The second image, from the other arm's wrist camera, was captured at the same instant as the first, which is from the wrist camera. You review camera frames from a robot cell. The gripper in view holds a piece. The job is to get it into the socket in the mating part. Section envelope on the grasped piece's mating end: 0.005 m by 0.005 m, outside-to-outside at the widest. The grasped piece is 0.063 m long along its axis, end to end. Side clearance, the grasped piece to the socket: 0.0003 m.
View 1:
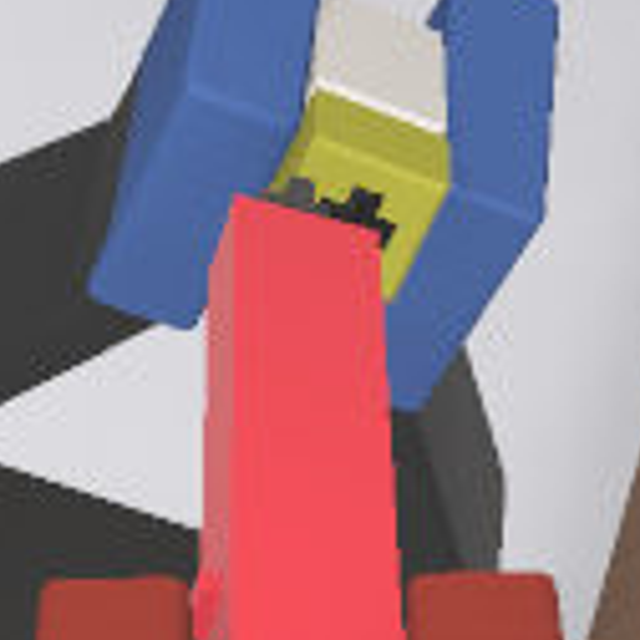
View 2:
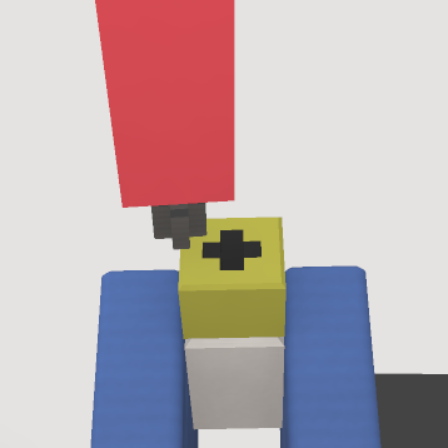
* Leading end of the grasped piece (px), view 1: (291, 206)
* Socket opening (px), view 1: (354, 224)
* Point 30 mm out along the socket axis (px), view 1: (354, 482)
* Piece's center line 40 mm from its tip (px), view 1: (298, 575)
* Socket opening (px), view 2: (231, 249)
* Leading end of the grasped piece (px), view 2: (180, 232)
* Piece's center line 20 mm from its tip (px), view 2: (166, 33)
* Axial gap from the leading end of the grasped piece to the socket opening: 1.8 mm
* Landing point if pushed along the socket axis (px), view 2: (181, 246)
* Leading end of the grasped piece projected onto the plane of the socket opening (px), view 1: (292, 192)

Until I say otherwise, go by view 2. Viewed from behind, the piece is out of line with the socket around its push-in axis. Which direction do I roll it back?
Clockwise

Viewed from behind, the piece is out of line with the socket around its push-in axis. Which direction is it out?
Counterclockwise

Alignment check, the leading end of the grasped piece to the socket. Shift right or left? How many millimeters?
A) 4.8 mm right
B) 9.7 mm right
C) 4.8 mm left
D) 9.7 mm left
A

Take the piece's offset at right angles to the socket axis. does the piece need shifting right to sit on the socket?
yes

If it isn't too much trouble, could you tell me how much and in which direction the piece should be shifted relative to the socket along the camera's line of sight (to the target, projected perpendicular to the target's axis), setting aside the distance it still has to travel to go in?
0.9 mm toward the camera

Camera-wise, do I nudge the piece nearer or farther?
nearer

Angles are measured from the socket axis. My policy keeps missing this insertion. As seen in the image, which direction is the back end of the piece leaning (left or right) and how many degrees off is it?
Right, 2 degrees

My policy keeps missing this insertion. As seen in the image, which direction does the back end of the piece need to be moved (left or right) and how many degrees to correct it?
Left, 2 degrees
